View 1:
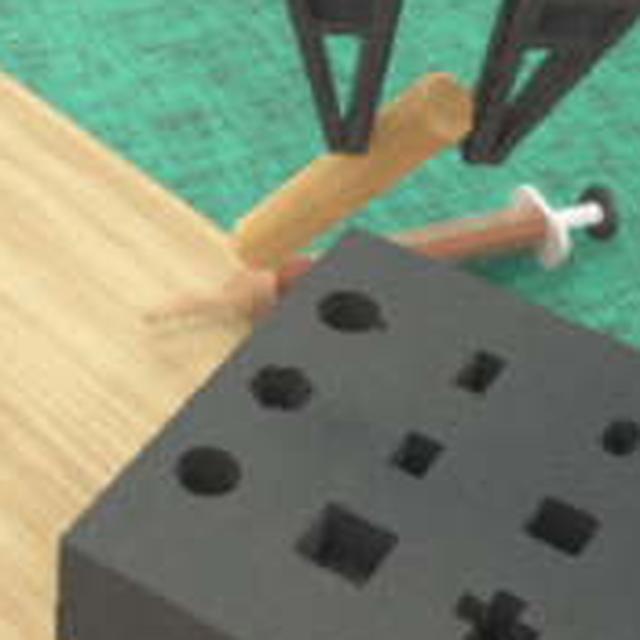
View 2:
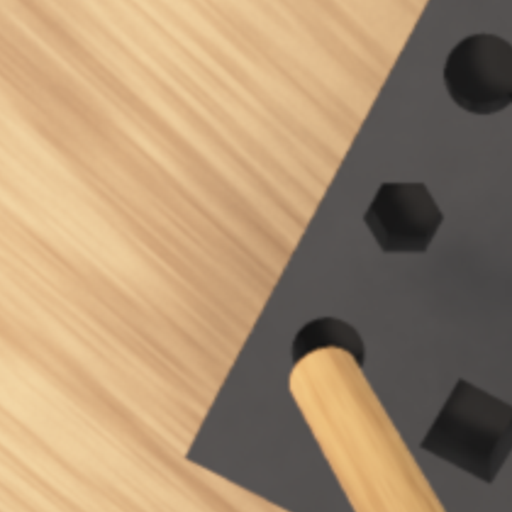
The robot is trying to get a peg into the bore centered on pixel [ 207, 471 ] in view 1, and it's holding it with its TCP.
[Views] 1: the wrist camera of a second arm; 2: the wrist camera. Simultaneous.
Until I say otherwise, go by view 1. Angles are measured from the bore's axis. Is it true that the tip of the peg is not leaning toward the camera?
Yes
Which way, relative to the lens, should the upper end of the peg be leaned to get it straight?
Away from the lens
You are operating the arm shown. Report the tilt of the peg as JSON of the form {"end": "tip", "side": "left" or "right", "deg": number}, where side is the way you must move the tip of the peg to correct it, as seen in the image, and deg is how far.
{"end": "tip", "side": "right", "deg": 25}
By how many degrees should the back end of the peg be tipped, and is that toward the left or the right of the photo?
25°, toward the left.
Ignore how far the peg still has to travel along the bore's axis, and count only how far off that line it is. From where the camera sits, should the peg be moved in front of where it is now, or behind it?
in front
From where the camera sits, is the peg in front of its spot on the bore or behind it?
behind
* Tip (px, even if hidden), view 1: (254, 246)
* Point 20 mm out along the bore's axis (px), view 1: (219, 390)
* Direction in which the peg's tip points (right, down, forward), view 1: [-0.34, 0.22, 0.91]
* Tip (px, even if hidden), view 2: (319, 370)
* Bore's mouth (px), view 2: (328, 352)
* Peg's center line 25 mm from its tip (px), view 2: (391, 496)
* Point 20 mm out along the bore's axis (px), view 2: (316, 391)
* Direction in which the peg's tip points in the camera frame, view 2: [-0.40, -0.63, 0.67]
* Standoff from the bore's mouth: 42 mm
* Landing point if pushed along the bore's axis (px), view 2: (344, 292)
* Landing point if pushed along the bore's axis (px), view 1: (225, 431)
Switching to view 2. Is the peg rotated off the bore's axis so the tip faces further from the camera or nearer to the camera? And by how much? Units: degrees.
Nearer, 15 degrees
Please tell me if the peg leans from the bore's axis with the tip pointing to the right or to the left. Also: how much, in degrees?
Left, 30 degrees
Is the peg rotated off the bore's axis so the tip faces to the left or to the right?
Left
